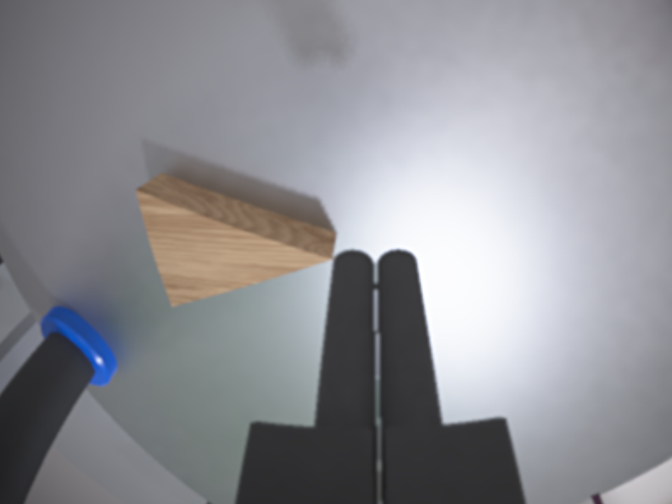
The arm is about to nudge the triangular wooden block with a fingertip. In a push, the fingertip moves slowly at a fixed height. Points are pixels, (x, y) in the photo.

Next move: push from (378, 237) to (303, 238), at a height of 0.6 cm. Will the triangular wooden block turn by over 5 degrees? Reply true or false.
false
